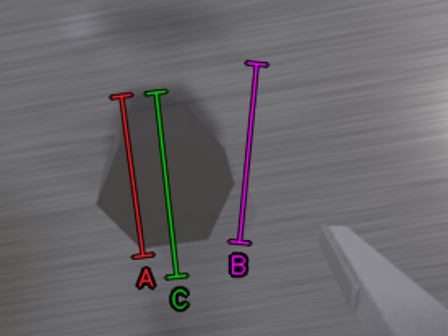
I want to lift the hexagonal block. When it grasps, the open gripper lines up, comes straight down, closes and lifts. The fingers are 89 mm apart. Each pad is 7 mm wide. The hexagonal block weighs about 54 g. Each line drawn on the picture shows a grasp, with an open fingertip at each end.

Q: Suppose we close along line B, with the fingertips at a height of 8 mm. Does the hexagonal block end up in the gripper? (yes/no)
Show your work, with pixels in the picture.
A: Open fingertips: (239, 242) and (256, 63)
Way in: clear.
Between the pads: nothing. They close 6 mm to the side of it.
Answer: no
